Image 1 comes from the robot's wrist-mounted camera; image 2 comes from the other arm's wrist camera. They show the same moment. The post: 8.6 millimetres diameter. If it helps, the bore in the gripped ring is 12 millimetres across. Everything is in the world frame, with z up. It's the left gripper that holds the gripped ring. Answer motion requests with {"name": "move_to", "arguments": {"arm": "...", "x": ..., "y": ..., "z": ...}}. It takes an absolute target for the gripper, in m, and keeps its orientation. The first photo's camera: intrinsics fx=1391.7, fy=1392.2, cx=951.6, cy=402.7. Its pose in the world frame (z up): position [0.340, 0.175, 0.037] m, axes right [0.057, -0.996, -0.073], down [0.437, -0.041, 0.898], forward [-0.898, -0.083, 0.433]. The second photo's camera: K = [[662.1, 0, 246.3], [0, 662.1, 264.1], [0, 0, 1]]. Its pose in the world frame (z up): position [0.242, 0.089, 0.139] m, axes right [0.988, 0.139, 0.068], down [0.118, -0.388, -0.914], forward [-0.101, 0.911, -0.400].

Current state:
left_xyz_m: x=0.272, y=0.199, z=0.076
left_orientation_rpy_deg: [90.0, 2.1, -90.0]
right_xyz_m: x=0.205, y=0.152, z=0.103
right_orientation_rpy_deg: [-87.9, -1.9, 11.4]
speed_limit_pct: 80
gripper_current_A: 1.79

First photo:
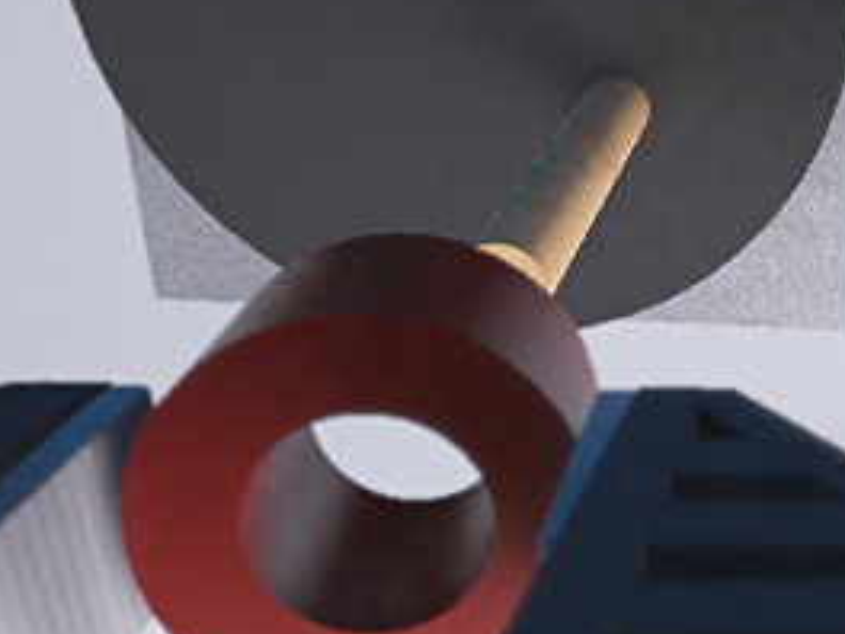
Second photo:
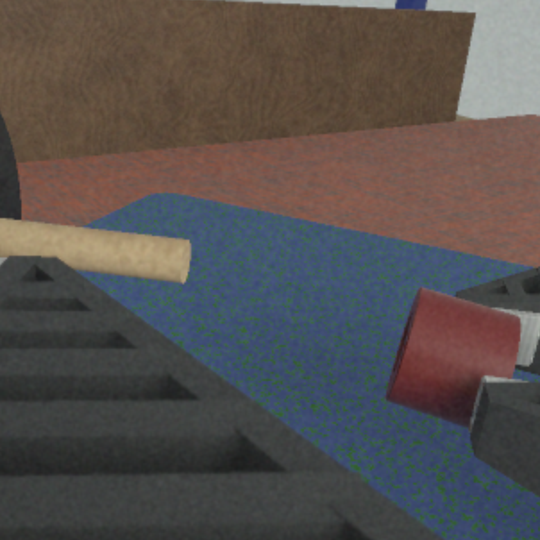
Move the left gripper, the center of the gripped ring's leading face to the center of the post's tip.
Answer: {"name": "move_to", "arguments": {"arm": "left", "x": 0.229, "y": 0.204, "z": 0.085}}
